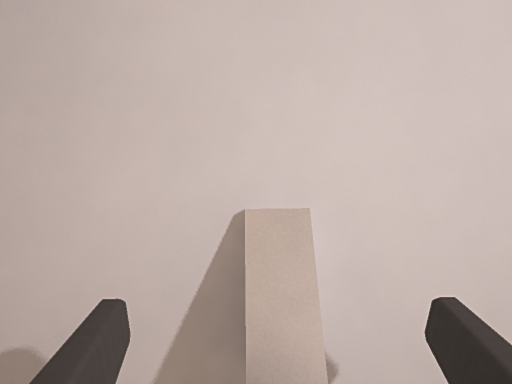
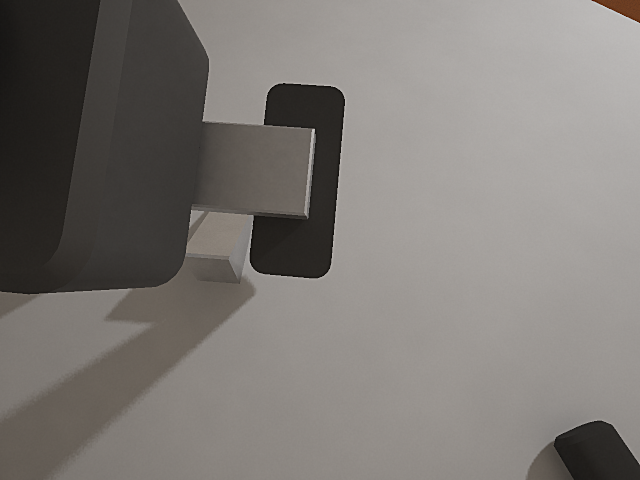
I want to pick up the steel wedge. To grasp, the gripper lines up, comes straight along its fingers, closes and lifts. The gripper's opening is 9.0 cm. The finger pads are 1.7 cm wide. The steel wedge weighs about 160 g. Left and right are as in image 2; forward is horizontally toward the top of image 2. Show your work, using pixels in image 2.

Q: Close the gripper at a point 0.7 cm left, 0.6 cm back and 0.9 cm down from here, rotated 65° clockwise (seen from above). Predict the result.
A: Open fingertips: [191, 182] and [221, 321]
Their height above the table: 1.5 cm
Way in: clear.
The fingers overlap it by 1.6 cm from their tips.
They meet a corner or a slope.
That's too steep for friction to hold.
Answer: It slips out of the fingers as they lift.
